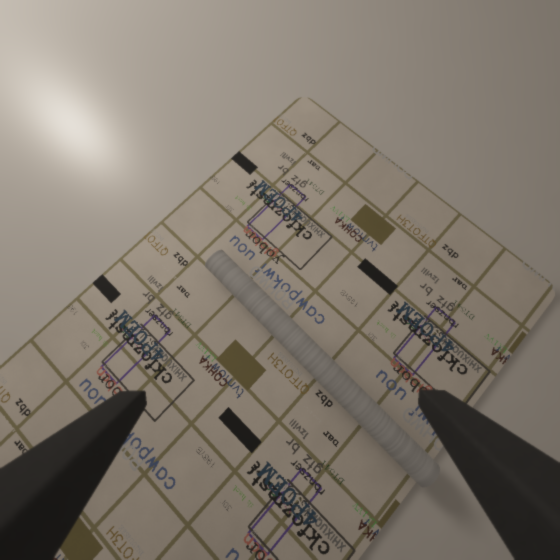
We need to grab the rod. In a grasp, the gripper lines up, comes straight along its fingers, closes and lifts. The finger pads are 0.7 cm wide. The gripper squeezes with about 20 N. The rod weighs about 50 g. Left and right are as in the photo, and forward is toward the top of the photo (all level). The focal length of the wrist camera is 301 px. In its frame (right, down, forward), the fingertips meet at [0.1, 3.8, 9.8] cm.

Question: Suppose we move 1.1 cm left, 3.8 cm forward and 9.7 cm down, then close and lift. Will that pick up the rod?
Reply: No
